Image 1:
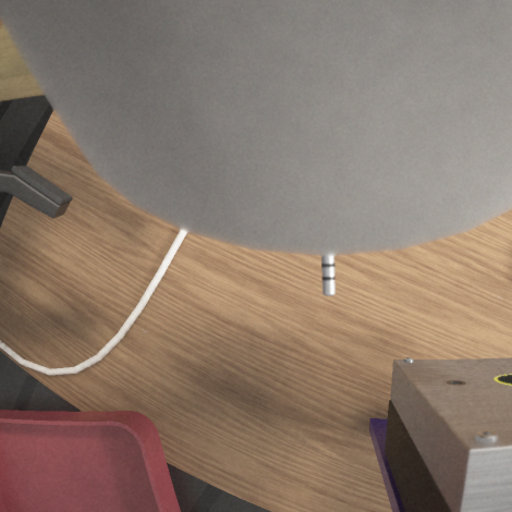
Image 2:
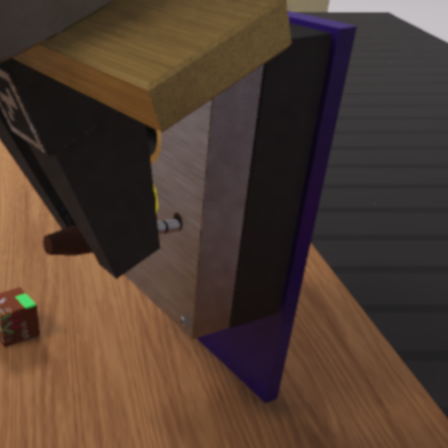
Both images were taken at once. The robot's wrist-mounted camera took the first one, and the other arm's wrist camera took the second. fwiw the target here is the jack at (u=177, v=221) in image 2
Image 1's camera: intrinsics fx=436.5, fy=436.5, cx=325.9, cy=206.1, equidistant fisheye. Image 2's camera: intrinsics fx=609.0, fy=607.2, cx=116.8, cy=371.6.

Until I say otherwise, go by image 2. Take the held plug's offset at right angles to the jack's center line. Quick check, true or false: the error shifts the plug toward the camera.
True

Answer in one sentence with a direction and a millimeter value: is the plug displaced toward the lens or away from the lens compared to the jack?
It is displaced 50.0 mm toward the lens.

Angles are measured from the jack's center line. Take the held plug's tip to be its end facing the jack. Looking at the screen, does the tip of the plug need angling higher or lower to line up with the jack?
Higher

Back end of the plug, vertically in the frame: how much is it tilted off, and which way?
4.1°, up

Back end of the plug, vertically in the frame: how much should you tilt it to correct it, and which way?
4.1°, down

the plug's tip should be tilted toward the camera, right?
yes
